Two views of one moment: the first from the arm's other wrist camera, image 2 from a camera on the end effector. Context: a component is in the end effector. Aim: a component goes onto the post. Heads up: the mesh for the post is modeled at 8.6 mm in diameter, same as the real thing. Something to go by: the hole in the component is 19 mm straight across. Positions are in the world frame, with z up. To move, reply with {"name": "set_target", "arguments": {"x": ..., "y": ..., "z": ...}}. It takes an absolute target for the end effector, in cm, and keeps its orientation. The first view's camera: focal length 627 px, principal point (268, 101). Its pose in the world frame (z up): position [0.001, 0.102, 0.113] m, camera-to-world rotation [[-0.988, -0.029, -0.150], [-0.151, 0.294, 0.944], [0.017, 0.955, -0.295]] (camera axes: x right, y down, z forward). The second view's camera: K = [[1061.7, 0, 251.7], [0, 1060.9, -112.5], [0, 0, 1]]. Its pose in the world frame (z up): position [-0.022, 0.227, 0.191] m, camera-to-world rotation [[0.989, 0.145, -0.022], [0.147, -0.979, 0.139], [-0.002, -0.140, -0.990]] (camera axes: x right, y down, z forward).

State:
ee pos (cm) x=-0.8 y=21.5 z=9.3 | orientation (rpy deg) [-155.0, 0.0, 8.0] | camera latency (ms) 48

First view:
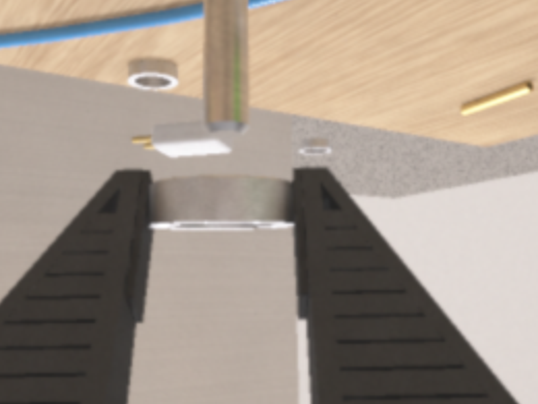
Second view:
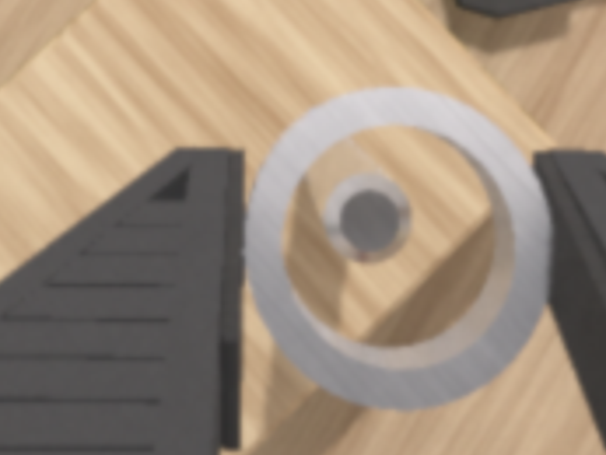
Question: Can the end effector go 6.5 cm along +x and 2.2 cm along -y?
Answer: {"name": "set_target", "arguments": {"x": 5.7, "y": 19.3, "z": 9.3}}
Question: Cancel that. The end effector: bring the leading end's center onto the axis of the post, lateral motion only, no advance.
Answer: {"name": "set_target", "arguments": {"x": -0.9, "y": 21.5, "z": 9.3}}
